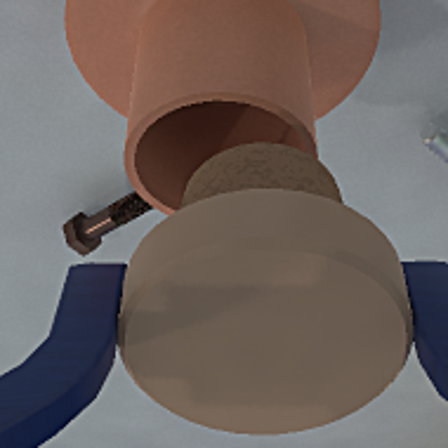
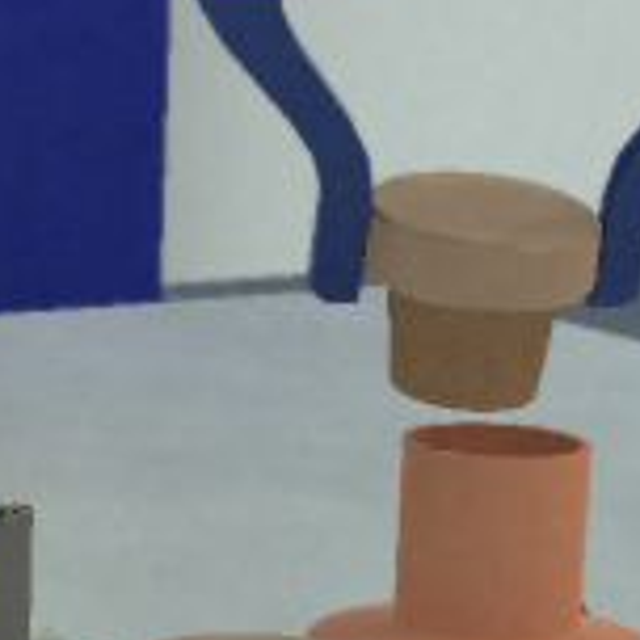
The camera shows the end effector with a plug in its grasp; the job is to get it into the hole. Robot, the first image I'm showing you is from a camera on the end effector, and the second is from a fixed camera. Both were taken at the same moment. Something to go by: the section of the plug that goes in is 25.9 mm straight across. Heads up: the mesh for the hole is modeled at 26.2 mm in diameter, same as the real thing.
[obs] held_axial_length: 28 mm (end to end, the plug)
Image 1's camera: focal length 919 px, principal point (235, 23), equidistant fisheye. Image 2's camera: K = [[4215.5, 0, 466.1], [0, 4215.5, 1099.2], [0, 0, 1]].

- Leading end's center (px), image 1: (261, 206)
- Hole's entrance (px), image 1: (220, 164)
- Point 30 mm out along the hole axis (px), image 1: (219, 330)
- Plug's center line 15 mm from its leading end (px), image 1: (263, 278)
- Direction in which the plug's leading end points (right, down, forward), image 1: [0.01, -0.47, 0.88]
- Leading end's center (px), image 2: (463, 385)
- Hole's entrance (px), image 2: (497, 440)
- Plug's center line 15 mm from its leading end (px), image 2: (473, 291)
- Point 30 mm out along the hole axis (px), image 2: (509, 244)
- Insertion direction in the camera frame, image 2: [-0.06, 0.94, 0.34]
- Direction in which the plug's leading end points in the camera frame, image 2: [-0.11, 0.87, 0.48]
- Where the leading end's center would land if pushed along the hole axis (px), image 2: (459, 439)
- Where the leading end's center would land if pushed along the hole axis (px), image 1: (260, 165)

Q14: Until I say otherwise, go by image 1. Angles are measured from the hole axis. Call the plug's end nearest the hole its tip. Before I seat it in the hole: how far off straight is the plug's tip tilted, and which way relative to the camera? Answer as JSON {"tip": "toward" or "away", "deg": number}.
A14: {"tip": "away", "deg": 10}

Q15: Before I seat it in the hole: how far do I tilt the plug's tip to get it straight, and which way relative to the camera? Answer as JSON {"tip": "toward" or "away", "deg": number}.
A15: {"tip": "toward", "deg": 10}

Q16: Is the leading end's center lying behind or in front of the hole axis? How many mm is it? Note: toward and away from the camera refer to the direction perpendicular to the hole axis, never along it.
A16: 0.2 mm behind

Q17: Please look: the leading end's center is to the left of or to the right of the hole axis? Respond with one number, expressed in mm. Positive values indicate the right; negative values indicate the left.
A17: 6.0

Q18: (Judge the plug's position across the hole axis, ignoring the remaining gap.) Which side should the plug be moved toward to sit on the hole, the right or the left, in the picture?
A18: left
